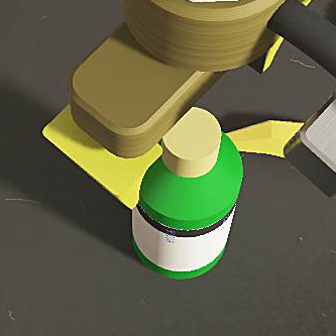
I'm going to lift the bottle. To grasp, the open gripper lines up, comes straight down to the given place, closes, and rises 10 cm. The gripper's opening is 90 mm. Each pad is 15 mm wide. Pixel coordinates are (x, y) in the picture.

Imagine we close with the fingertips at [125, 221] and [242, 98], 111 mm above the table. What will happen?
It's held firmly, and lifts cleanly.
